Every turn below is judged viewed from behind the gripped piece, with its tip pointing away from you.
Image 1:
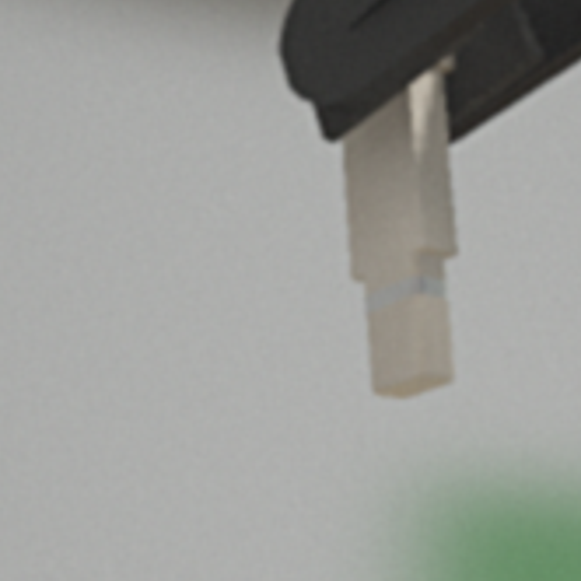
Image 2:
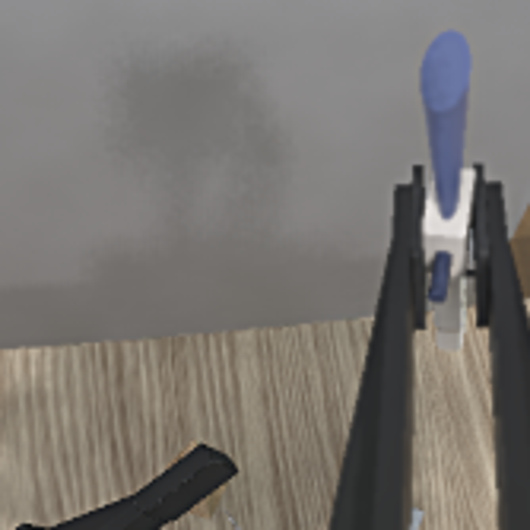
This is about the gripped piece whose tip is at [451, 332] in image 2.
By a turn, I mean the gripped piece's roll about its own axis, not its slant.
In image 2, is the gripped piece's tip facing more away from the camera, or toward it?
Away
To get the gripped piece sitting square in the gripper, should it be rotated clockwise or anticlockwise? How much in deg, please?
9° anticlockwise
